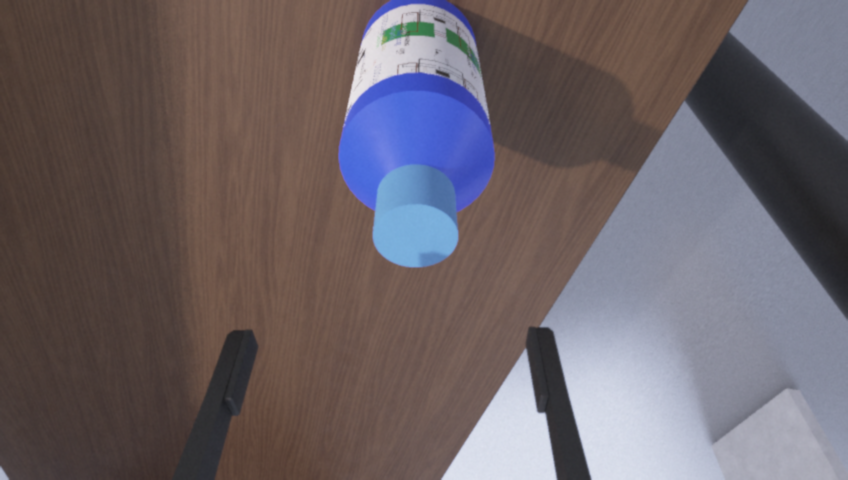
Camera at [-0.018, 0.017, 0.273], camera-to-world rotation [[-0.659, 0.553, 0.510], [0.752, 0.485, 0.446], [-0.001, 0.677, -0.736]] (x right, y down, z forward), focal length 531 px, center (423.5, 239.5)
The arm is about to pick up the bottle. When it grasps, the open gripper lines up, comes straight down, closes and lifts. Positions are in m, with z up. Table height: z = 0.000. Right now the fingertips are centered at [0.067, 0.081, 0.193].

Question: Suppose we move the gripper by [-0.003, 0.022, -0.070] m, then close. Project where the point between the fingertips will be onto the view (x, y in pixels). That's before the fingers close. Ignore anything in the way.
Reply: [454, 199]

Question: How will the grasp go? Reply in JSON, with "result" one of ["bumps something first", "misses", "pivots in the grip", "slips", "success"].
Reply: {"result": "success"}
